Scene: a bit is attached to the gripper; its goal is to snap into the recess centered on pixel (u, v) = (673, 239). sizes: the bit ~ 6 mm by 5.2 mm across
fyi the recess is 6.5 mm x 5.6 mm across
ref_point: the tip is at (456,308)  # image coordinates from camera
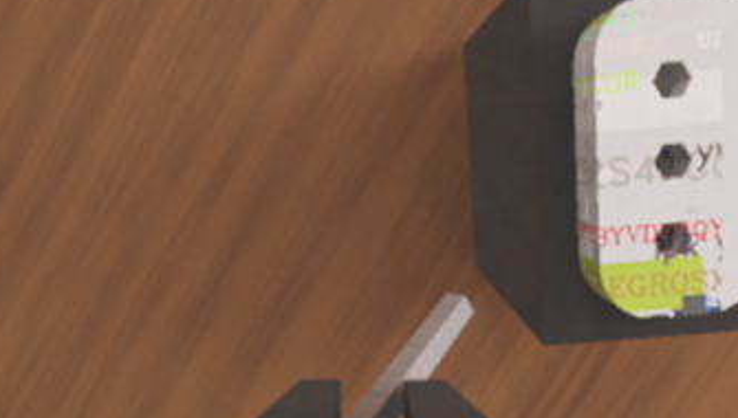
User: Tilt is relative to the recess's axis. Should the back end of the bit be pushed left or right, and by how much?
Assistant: Right, 24°

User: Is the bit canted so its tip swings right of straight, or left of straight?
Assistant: Right
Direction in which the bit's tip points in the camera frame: [0.40, -0.42, 0.81]
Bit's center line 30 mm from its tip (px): (384,403)
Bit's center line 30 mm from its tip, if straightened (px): (481,355)

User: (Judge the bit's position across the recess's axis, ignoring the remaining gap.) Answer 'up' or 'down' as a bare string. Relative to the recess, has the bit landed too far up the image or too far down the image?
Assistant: down

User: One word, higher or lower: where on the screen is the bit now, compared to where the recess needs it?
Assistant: lower

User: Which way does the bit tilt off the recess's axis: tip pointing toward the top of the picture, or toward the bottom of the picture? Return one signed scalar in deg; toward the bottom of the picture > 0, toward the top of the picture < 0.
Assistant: -15
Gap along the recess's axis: 5.0 mm
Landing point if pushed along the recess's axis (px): (453,302)
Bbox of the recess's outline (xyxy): [655, 222, 691, 256]
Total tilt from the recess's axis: 29°
